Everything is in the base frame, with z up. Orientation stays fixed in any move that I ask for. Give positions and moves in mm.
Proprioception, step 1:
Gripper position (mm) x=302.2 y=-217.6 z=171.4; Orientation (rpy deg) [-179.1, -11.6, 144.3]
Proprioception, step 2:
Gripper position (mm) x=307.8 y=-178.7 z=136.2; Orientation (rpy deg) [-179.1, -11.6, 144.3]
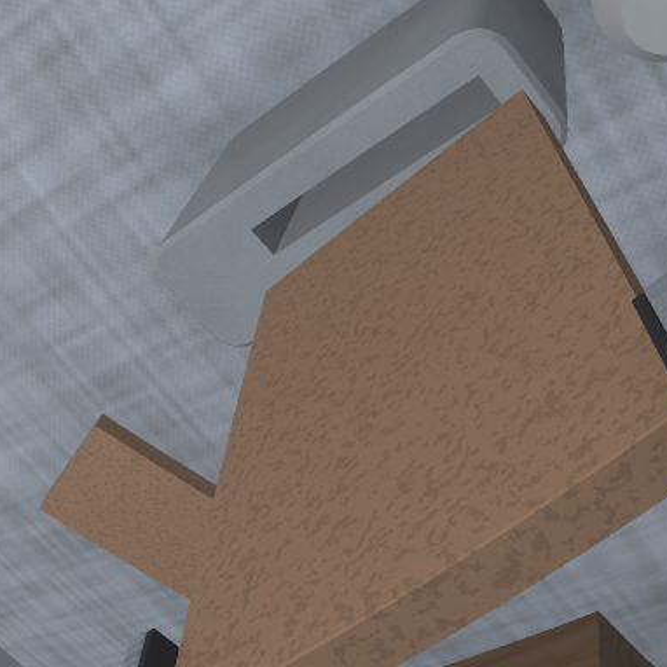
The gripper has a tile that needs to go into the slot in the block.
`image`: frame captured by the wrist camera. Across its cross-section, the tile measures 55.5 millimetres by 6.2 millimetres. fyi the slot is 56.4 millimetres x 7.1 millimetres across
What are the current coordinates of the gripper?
x=307.8 y=-178.7 z=136.2

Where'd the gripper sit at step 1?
x=302.2 y=-217.6 z=171.4

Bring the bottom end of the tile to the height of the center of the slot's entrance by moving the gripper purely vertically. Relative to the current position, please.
x=0.0 y=0.0 z=-21.5

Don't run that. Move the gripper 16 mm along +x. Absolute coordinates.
x=323.8 y=-178.7 z=136.2
